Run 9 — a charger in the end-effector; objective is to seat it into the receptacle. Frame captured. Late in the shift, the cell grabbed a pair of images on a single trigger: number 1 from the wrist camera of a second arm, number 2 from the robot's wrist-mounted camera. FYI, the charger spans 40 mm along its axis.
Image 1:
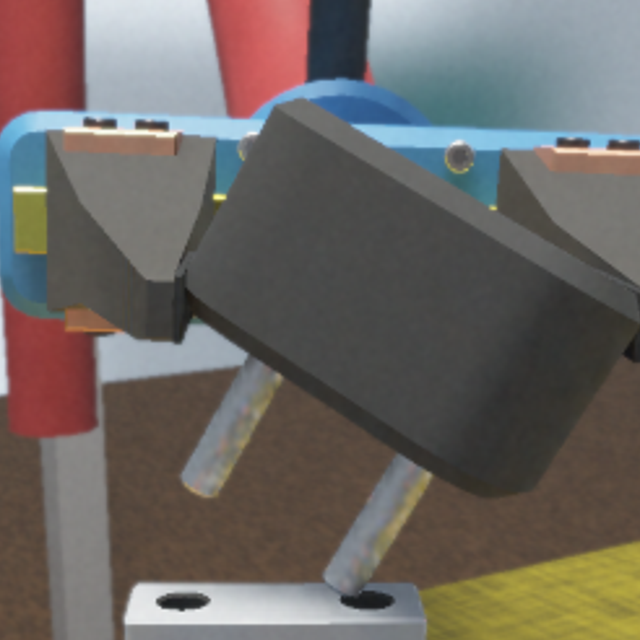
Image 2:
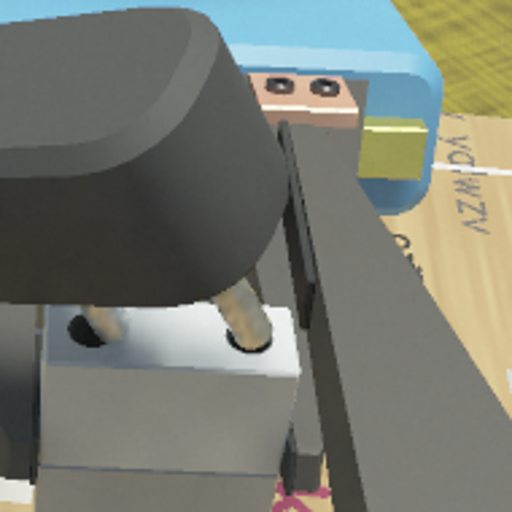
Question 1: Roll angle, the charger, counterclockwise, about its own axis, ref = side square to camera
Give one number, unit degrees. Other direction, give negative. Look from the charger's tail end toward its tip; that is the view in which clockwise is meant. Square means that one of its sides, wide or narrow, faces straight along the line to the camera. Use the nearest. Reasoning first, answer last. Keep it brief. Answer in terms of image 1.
Across its tip, its midline runs from (181, 478) to (354, 600)
Square to the camera, that would run from (171, 482) to (361, 593)
So it's rolled about 17° clockwise
Answer: -17

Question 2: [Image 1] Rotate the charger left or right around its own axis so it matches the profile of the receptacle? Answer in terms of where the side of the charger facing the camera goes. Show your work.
Across its tip, its midline runs from (181, 478) to (354, 600)
Matched to the receptacle, that would run from (169, 486) to (361, 588)
So it's rolled about 26° left
Answer: right

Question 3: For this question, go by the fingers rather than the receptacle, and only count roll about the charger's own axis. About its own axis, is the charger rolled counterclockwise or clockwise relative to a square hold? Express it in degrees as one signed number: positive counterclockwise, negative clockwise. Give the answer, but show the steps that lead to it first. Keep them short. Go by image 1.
Across its tip, its midline runs from (181, 478) to (354, 600)
Square in the fingers, that would run from (169, 486) to (361, 588)
So it's rolled about 26° clockwise
Answer: -26

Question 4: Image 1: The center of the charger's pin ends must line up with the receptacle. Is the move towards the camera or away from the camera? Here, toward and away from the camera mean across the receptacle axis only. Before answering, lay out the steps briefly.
Image 1: tip at (266, 538), receptacle at (275, 600)
Image 2: tip at (184, 333), receptacle at (170, 333)
Let g be the gap along the axis, d the offset away from image 1's camera, and s the offset to the right in image 1
s ≈ -0.9 mm
In image 1 it looks 6.6 mm out along the axis: 0.94 g + 0.35 d = 6.6
In image 2 it looks 0.3 mm out along the axis: 0.7 g - 0.71 d - 0.1 s = 0.3
Solving: g = 5.2 mm, d = 4.8 mm
Answer: towards

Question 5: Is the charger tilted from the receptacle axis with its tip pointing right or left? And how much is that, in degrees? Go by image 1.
left, 29 deg

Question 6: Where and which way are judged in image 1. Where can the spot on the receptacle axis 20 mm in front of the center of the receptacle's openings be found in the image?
(274, 410)

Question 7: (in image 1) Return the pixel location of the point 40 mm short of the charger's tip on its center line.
(468, 196)

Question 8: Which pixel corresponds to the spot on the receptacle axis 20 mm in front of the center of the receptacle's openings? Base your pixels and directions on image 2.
(186, 207)

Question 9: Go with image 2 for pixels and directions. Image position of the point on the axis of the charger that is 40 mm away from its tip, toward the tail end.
(23, 80)

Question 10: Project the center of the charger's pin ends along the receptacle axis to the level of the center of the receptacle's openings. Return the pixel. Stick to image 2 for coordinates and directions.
(179, 364)

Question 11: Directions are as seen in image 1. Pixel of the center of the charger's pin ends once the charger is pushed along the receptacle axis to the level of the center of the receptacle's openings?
(266, 584)

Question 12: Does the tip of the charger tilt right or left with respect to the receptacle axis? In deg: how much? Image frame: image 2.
right, 29 deg
